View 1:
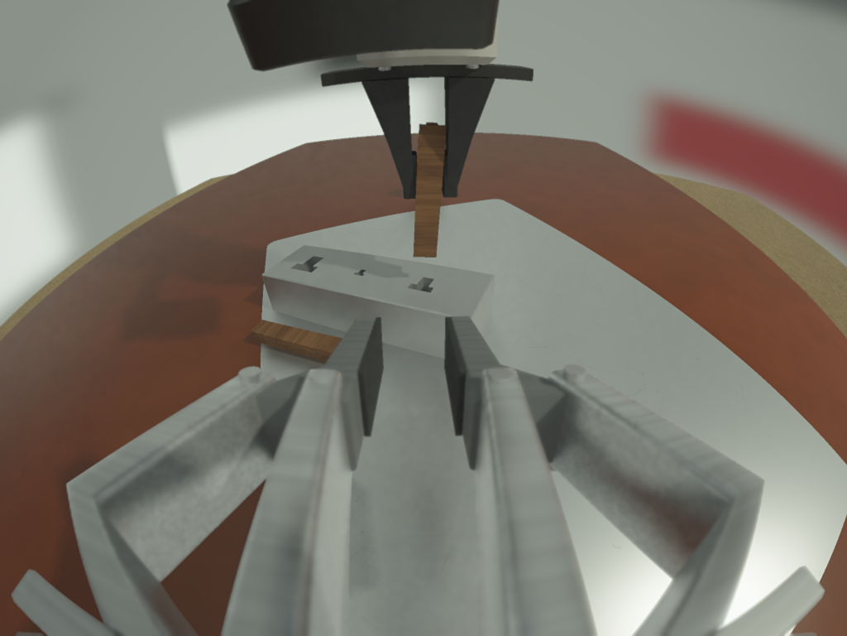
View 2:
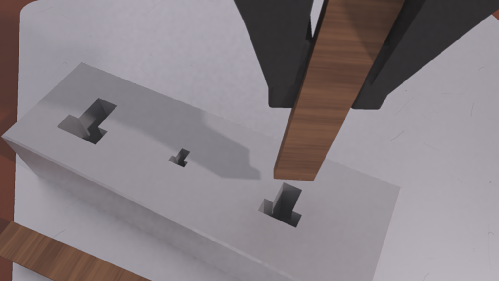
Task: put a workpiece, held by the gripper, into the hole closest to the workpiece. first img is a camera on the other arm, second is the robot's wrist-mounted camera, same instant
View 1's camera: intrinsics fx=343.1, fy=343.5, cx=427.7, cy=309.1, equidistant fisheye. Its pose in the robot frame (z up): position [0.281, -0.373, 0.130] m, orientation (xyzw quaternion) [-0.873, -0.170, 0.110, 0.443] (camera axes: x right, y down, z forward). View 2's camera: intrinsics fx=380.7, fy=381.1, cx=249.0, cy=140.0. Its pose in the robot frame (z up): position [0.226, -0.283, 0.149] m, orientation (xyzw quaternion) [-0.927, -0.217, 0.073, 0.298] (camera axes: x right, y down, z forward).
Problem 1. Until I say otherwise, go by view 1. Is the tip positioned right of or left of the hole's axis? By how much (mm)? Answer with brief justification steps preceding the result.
Tip at (424, 251), hole at (423, 283)
Gap along the axis ≈ 17.5 mm
Pushed straight in, it lands at (426, 279)
Its miss has a component of 2.5 px right
Scale that way ≈ 1.77 px/mm
Offset = 2.5 / 1.77 = 1.4 mm
Answer: 1.4 mm right
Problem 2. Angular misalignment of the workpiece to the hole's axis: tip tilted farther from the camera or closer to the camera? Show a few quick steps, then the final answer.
If it were straight, the workpiece would be seen about 64° from end-on
It's seen about 61° from end-on
Its tail end leans 64 - 61 = 3° closer to the camera, so its tip points farther from the camera
Answer: Farther
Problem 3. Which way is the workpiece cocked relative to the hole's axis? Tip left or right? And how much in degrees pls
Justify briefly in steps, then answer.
Tip at (424, 251)
50 mm back along its center line: (429, 161)
If it were straight, that would be at (419, 160)
The difference has a component of 9.9 px right
At about 2.08 px/mm, that's 9.9 / 2.08 = 4.8 mm
Its tail end leans asin(4.8 / 50) = 6° that way, so its tip points left
Answer: 6° left
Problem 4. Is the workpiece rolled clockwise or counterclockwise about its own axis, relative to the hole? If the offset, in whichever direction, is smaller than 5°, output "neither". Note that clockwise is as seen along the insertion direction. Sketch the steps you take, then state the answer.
Across its tip, its midline runs from (413, 251) to (435, 252)
Matched to the hole, that would run from (414, 249) to (434, 254)
So it's rolled about 25° counterclockwise
Answer: Counterclockwise
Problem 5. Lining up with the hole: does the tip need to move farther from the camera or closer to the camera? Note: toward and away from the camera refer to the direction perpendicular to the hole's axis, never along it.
Closer
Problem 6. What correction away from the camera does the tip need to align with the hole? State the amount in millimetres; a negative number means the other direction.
-4.9
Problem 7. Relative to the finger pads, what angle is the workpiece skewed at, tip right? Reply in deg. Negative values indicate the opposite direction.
-5
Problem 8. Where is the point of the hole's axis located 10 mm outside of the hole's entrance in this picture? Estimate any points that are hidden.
(422, 268)
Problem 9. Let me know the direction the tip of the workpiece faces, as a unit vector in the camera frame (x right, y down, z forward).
[-0.06, 0.78, 0.62]
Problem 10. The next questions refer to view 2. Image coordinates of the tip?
(292, 162)
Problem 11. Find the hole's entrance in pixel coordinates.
(284, 202)
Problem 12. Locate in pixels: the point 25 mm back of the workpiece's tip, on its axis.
(310, 114)
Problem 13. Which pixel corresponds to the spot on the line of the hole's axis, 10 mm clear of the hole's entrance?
(287, 188)
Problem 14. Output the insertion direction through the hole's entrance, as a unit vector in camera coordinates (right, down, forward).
[0.01, 0.58, 0.81]
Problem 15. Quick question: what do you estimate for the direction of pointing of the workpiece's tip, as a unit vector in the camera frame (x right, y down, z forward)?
[-0.09, 0.54, 0.84]
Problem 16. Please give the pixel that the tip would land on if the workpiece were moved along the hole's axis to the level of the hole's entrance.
(288, 189)
